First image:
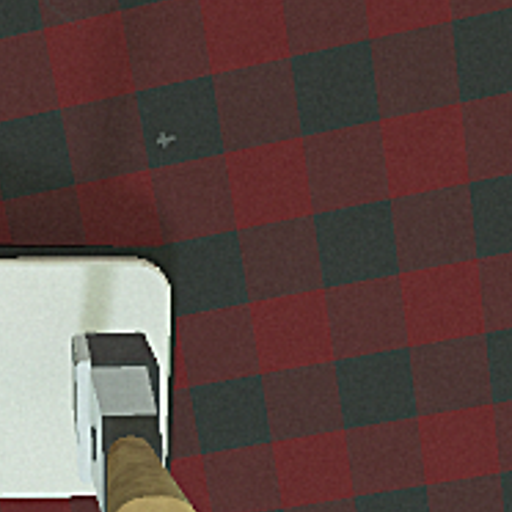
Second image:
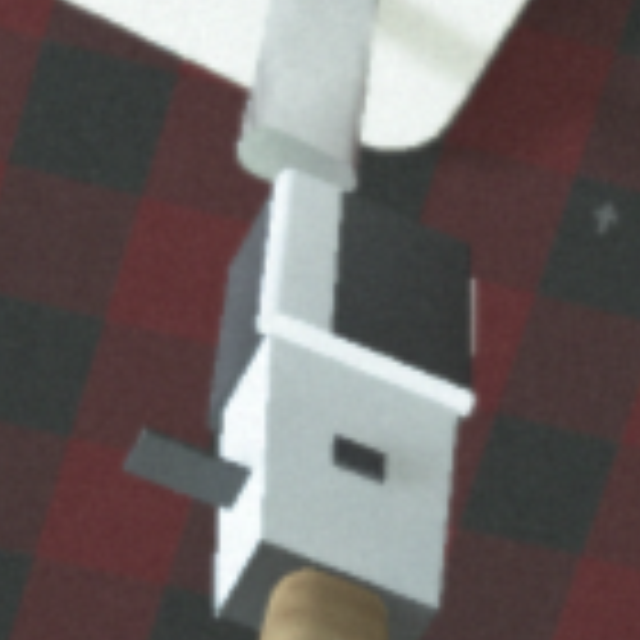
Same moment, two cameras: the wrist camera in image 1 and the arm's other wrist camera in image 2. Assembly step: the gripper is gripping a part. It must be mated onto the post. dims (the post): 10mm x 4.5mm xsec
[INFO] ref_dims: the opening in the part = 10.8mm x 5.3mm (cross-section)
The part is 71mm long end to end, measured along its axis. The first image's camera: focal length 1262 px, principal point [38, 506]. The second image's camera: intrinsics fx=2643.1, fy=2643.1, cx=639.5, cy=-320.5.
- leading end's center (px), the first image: [109, 388]
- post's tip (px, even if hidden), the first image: [105, 408]
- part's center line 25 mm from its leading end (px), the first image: [121, 432]
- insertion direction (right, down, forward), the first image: [-0.03, -0.33, 0.94]
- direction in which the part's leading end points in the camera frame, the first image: [0.00, -0.31, 0.95]
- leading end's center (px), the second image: [350, 258]
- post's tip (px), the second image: [296, 166]
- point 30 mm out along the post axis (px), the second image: [258, 389]
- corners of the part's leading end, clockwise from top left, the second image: [286, 163], [475, 244], [413, 350], [226, 272]
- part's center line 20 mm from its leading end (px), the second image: [340, 413]
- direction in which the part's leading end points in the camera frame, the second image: [-0.07, -0.33, 0.94]
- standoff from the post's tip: 9.5 mm
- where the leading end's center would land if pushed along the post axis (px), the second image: [359, 193]
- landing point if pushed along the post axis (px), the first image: [104, 372]
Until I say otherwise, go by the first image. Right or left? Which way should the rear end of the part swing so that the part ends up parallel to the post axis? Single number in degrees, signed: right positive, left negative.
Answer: 1
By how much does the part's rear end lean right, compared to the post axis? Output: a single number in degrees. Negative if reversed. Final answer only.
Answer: -1
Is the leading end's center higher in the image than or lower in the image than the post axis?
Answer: higher
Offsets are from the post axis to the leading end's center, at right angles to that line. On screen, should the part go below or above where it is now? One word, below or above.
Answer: below
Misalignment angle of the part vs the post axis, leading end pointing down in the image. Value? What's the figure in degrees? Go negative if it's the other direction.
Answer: 1
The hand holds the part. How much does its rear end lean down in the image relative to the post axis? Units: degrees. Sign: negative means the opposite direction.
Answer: -1
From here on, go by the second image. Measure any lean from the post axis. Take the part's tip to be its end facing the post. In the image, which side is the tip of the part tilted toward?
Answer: Left
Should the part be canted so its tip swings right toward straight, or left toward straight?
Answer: Right
